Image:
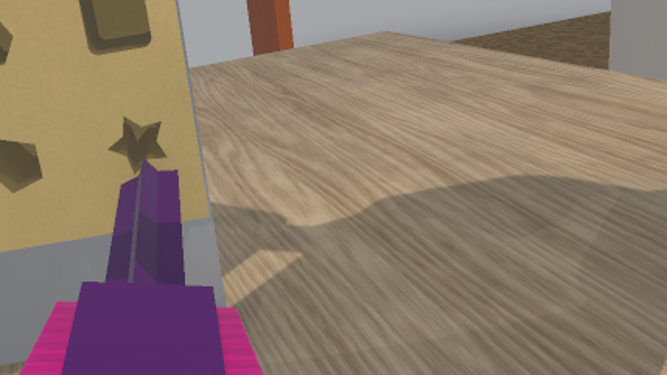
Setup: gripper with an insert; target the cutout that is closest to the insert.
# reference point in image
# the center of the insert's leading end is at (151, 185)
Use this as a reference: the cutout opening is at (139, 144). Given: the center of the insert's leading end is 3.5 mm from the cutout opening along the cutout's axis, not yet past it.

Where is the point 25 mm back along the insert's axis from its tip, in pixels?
(149, 239)

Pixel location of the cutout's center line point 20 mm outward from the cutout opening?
(137, 174)

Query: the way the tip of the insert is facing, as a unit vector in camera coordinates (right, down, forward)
[-0.02, -0.37, 0.93]

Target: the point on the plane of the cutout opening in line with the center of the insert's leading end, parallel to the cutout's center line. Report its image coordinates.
(151, 180)

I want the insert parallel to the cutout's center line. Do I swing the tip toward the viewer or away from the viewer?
away

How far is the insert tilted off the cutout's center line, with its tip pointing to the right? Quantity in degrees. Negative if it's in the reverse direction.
+1

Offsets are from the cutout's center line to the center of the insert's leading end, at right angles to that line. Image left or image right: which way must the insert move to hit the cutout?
Image left

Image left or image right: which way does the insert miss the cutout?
Image right

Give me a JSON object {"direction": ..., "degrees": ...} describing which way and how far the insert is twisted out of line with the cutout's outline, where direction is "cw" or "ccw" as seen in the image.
{"direction": "cw", "degrees": 12}

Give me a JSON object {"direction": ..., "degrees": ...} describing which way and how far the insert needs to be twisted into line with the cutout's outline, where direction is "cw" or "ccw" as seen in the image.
{"direction": "ccw", "degrees": 12}

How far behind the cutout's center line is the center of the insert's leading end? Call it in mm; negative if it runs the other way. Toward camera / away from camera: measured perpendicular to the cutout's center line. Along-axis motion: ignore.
+6.8
